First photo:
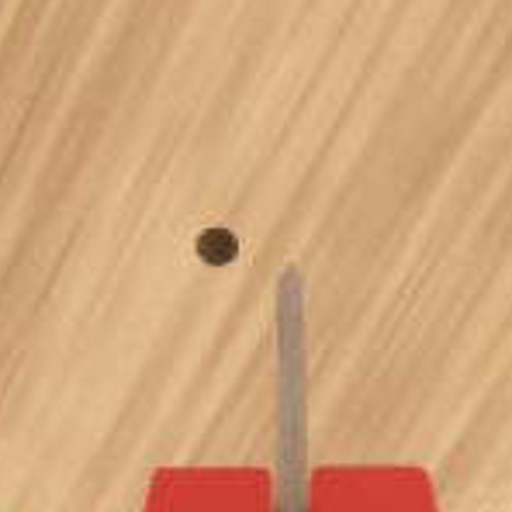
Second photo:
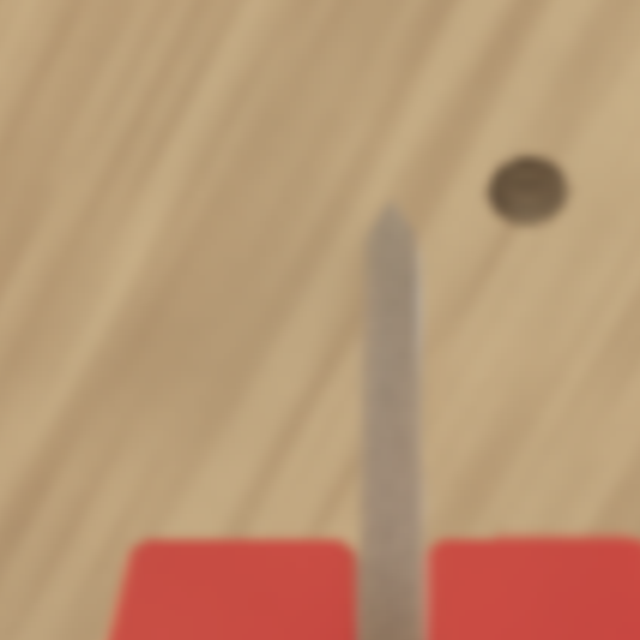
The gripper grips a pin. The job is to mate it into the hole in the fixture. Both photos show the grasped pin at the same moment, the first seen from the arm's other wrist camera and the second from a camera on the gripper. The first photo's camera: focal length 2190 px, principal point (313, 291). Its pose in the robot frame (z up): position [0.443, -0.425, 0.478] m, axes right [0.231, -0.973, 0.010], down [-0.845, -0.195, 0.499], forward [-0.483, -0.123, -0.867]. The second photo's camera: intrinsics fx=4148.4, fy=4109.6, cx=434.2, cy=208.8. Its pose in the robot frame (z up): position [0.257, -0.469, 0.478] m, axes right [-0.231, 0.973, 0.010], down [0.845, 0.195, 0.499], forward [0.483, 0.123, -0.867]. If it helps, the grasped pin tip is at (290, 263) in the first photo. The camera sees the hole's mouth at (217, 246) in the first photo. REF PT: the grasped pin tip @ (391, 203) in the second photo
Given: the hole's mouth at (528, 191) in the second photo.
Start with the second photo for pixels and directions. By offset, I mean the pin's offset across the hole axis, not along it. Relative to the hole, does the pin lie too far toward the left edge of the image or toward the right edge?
It lies too far toward the left edge.
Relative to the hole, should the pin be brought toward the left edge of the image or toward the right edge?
It should be brought toward the right edge.
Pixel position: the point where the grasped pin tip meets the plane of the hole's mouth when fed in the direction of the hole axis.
(391, 181)
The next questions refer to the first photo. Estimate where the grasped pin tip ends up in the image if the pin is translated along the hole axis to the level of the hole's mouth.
(290, 252)
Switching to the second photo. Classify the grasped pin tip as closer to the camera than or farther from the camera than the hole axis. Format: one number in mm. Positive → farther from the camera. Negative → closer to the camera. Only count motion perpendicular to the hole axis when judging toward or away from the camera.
-0.8
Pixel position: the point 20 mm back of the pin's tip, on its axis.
(391, 433)
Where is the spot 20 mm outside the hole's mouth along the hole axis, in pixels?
(541, 417)
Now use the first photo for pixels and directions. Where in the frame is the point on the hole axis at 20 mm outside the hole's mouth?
(210, 365)
